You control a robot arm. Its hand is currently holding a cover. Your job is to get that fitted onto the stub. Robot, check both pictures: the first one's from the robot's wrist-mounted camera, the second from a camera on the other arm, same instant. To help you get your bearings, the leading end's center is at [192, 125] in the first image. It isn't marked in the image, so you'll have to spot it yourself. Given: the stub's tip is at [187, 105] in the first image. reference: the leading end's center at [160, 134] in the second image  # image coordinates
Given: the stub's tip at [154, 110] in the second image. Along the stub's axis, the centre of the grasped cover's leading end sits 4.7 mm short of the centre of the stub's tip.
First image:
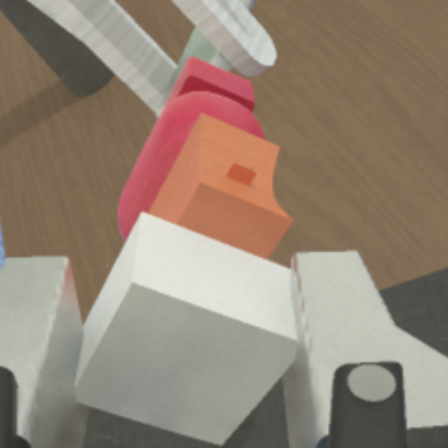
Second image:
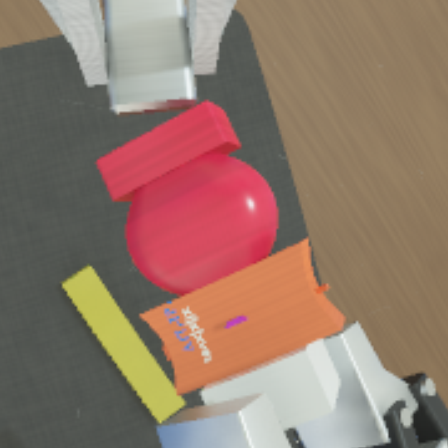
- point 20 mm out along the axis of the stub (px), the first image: [160, 172]
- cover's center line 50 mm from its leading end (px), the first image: [185, 295]
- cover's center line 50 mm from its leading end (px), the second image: [259, 351]
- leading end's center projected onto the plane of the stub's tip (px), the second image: [158, 113]
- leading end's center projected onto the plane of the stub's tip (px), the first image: [197, 111]

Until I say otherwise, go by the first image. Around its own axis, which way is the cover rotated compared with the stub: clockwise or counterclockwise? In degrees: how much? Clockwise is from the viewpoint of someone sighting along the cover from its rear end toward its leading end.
counterclockwise, 21°

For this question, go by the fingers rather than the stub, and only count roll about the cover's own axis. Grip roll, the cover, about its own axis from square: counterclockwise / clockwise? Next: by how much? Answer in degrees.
clockwise, 27°

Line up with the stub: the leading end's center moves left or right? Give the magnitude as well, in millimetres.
left, 2 mm

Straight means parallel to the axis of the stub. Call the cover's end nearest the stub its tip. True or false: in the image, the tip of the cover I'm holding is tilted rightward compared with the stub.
False

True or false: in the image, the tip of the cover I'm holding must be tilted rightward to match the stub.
True

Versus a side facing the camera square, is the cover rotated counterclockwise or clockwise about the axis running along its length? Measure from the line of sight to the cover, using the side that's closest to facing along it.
clockwise

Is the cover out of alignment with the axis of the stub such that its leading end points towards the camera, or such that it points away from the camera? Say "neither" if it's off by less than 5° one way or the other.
away
